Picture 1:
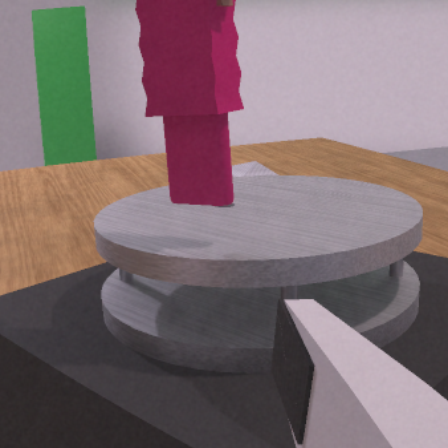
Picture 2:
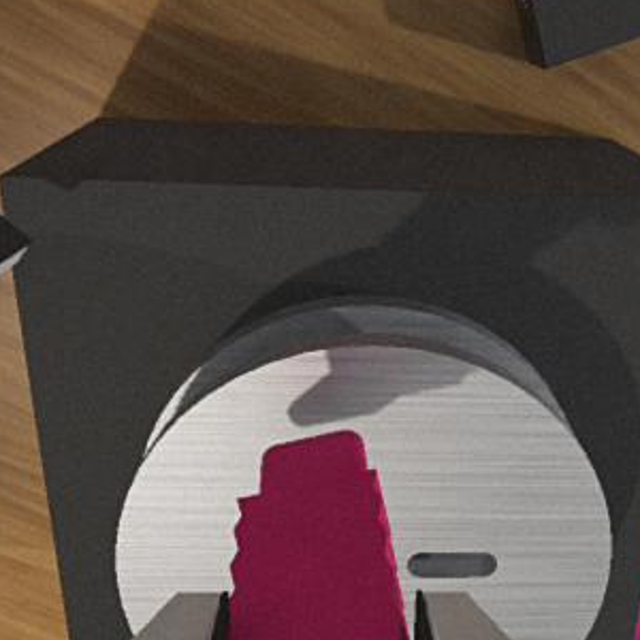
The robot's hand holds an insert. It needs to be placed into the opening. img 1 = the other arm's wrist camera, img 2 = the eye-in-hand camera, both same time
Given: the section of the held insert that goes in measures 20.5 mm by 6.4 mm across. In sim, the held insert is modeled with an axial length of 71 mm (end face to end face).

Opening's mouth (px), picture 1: (211, 202)
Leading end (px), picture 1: (201, 202)
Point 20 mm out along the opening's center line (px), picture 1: (208, 147)
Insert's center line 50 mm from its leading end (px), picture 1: (187, 26)
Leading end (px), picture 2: (312, 450)
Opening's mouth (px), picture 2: (452, 565)
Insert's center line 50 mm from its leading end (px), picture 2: (319, 602)
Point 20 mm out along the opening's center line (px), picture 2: (463, 618)
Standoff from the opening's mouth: 11 mm
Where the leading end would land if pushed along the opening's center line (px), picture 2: (313, 425)
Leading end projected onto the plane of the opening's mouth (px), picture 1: (203, 240)
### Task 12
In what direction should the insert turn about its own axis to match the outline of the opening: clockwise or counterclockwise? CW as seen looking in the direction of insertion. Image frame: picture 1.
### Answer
Clockwise
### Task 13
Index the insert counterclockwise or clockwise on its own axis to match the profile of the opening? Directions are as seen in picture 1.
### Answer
Clockwise
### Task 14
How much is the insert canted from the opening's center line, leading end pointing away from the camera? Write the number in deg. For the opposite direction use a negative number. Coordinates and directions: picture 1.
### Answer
-2
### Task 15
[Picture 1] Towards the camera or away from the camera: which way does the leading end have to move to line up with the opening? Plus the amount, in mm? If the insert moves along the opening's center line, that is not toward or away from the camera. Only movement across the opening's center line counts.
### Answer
Away, 47 mm
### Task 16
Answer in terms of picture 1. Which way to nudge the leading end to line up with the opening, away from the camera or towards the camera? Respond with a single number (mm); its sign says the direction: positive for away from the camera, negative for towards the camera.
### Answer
47
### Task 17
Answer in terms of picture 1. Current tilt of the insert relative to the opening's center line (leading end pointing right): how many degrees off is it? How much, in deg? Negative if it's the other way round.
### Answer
1
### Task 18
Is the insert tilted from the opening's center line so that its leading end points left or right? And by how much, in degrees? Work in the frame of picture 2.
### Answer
Left, 2°
